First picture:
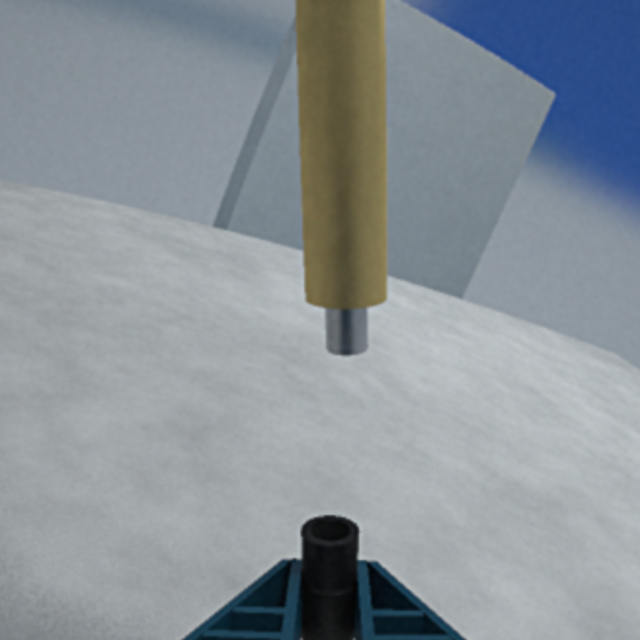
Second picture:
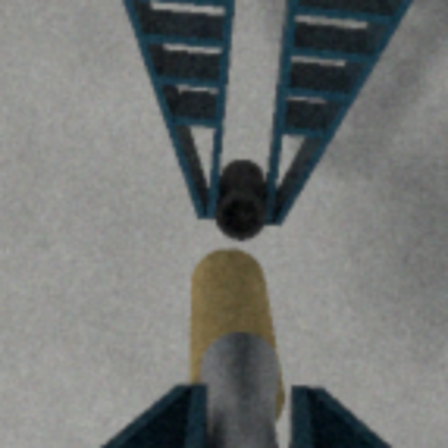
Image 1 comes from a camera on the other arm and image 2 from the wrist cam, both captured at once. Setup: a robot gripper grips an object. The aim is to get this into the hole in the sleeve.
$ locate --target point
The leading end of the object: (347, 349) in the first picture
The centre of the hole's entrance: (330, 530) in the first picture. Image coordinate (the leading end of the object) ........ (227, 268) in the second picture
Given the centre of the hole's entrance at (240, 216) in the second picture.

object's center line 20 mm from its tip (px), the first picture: (344, 202)
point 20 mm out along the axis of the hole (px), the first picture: (333, 407)
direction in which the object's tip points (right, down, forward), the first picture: [0.02, 0.87, 0.50]
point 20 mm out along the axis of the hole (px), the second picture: (239, 253)
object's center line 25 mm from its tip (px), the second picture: (231, 327)
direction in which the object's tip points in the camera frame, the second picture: [-0.04, -0.34, 0.94]
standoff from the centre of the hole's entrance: 28.8 mm
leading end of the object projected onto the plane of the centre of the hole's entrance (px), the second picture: (231, 213)
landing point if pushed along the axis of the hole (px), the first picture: (341, 531)
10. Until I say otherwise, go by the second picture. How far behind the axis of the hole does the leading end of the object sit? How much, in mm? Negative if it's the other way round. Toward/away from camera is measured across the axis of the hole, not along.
-0.4
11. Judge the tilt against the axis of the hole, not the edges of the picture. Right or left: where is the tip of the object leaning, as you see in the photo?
left
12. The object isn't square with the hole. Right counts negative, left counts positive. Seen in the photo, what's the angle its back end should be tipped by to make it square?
3°
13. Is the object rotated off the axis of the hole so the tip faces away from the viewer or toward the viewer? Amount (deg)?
2° away
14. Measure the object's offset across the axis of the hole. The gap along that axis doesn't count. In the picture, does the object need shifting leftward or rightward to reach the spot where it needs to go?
It needs shifting rightward.
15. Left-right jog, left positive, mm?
-1.7 mm
